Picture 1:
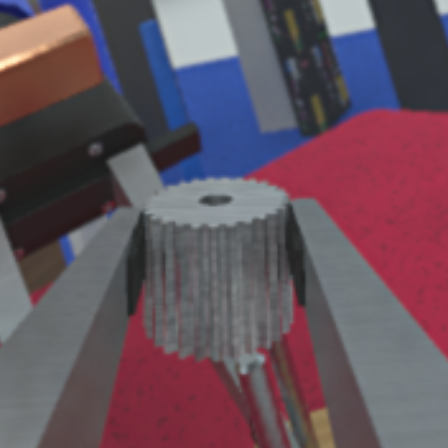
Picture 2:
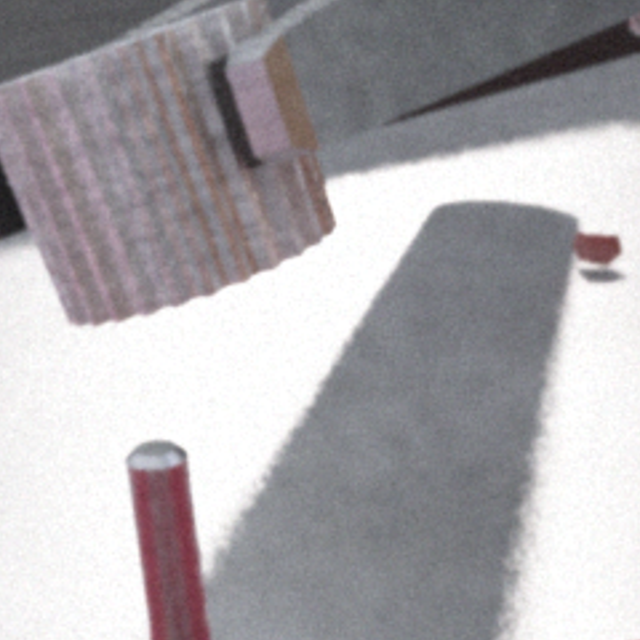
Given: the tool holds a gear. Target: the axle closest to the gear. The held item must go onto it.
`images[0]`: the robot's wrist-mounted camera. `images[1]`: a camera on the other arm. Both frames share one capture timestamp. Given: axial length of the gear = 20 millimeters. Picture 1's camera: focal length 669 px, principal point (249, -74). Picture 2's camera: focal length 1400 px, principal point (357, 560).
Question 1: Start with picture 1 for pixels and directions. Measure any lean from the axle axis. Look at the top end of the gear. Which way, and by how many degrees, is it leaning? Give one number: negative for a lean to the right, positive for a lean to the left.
-15°
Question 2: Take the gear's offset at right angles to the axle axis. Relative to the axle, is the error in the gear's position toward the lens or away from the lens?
Toward the lens
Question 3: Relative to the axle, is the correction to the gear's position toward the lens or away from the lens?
Away from the lens
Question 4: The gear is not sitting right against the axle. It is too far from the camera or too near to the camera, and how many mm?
Too near to the camera, by 9 mm.
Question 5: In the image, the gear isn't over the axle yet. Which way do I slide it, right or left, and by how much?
Right, 3 mm
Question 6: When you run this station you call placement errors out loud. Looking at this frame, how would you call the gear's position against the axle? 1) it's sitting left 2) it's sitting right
1
